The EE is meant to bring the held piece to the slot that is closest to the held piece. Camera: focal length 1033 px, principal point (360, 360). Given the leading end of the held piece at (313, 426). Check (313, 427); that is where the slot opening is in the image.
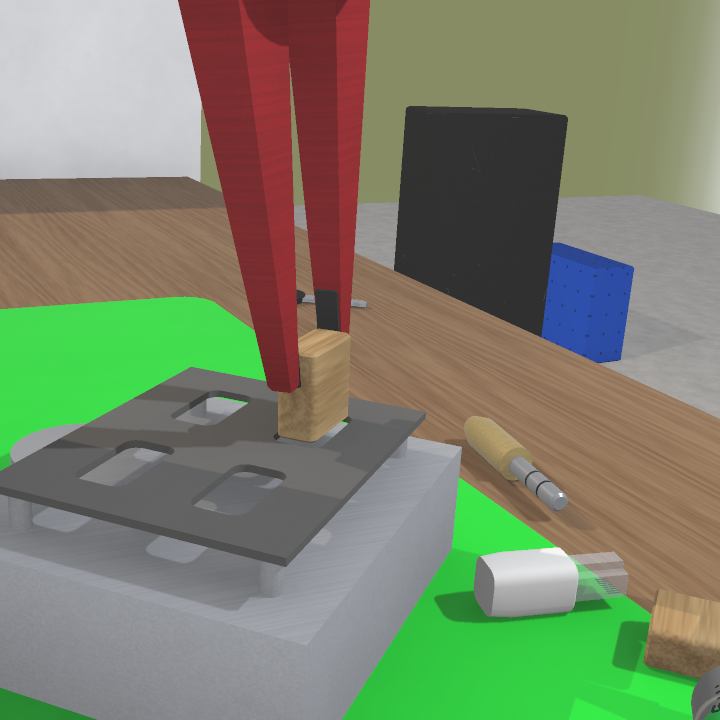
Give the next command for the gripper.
Twist the held piece 2 degrees counterclockwise, as seen from its back end. Then push it straight in.
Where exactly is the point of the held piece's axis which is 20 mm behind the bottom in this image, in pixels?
(315, 351)
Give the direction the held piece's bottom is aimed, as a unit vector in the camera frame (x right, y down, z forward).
[-0.04, 0.95, 0.30]
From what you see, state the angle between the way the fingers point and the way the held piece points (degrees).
5 degrees
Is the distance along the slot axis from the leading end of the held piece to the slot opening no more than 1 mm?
yes
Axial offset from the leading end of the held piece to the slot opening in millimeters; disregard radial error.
0.3 mm
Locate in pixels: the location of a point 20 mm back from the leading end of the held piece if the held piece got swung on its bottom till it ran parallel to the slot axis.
(317, 352)
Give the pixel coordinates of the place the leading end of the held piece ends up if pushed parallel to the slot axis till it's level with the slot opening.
(313, 427)
